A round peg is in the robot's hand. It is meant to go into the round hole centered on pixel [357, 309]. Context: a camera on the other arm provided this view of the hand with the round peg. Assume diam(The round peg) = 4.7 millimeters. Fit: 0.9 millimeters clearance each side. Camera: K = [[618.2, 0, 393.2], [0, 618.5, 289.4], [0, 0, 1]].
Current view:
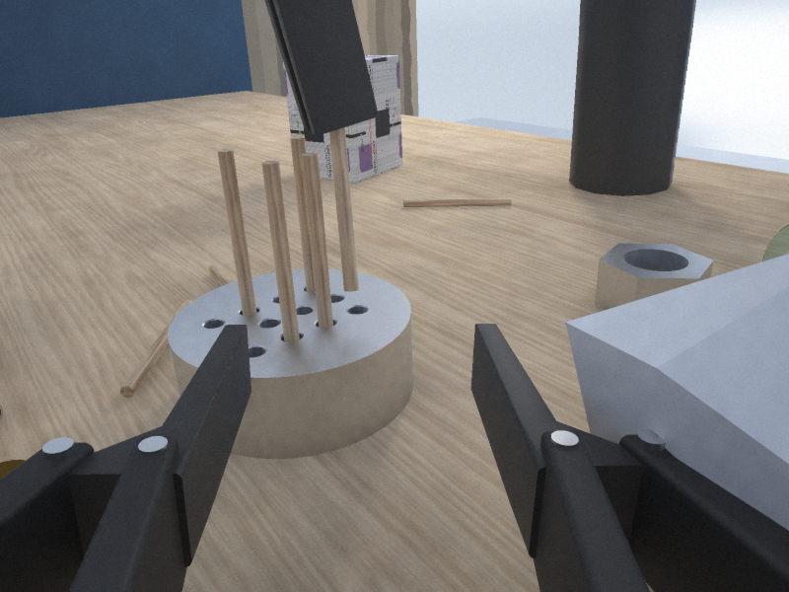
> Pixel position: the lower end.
(351, 290)
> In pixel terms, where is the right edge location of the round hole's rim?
(367, 308)
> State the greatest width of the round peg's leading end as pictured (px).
15 px
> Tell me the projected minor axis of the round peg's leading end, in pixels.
3 px
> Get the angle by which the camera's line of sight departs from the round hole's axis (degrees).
64 deg
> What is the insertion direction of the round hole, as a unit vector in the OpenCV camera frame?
[0.04, 0.91, 0.41]
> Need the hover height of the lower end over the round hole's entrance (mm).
11 mm
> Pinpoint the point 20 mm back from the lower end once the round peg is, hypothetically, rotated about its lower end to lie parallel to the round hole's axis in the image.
(346, 228)
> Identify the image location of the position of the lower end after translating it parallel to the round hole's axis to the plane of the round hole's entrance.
(353, 321)
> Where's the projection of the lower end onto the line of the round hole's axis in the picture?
(355, 279)
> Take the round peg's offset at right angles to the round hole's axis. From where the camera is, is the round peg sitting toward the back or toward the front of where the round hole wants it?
front
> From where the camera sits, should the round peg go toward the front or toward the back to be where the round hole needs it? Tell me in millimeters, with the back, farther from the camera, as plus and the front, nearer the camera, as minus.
+9 mm
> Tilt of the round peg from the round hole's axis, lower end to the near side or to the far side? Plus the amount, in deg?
near side, 13 deg
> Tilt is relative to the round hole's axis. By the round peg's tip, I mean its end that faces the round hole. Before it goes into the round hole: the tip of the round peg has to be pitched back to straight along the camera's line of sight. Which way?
Away from the lens
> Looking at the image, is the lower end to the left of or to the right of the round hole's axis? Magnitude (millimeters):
left, 1 mm
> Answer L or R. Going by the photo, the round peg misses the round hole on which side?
L
